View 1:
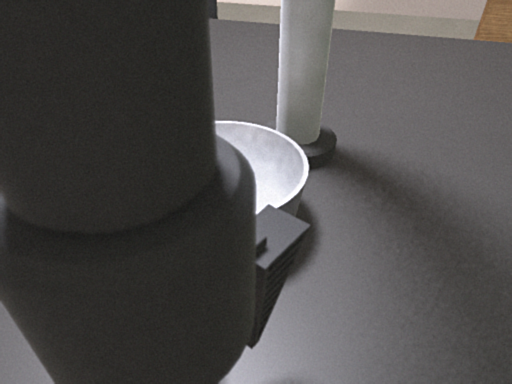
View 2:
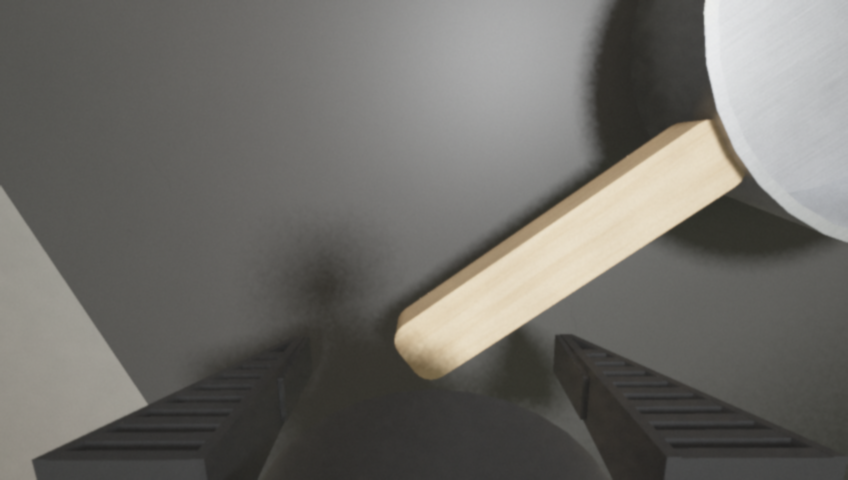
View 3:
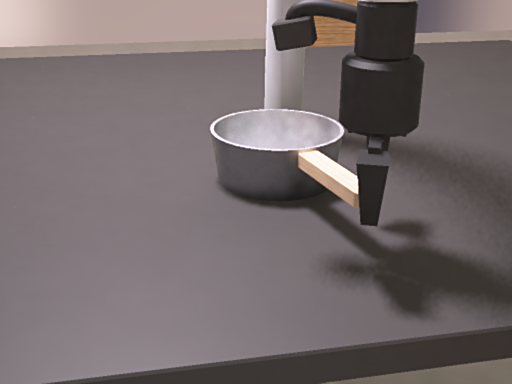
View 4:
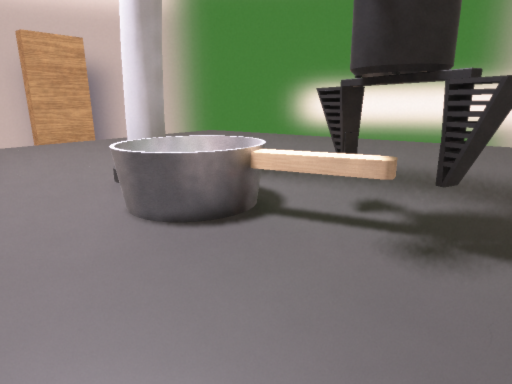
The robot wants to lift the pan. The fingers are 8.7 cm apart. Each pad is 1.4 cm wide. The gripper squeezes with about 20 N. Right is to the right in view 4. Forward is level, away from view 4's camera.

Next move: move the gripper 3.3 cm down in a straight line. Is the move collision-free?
Yes
